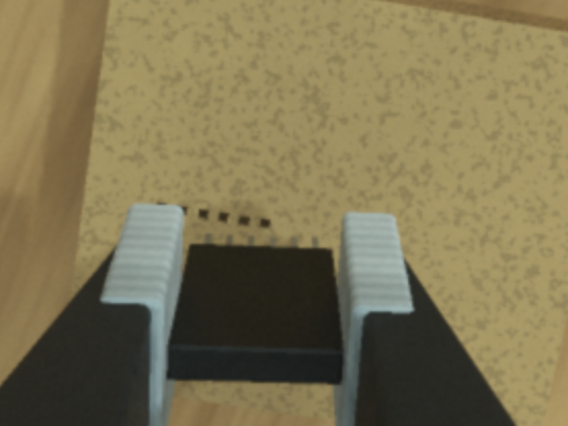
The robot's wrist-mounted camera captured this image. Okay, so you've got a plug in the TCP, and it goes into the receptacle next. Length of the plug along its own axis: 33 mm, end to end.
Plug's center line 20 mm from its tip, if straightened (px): [249, 307]
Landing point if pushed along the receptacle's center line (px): [263, 230]
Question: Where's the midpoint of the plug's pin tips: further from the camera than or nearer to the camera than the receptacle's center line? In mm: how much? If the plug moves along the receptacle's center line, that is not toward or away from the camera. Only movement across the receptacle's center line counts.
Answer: 0.3 mm further
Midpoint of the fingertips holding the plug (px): [259, 287]
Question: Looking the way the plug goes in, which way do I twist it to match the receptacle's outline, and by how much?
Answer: Clockwise, 6°
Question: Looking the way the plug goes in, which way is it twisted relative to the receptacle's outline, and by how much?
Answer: Counterclockwise, 6°
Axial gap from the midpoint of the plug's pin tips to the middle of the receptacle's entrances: 2.9 mm
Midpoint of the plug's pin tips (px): [261, 238]
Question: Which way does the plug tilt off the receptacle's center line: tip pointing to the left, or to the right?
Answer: Left
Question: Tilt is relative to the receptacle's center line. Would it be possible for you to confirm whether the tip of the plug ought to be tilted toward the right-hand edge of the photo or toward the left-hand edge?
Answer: It ought to be tilted toward the right-hand edge.
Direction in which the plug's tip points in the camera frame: [-0.07, -0.21, 0.97]
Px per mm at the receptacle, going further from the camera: 7.8
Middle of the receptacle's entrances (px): [212, 216]
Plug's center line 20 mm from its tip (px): [258, 308]
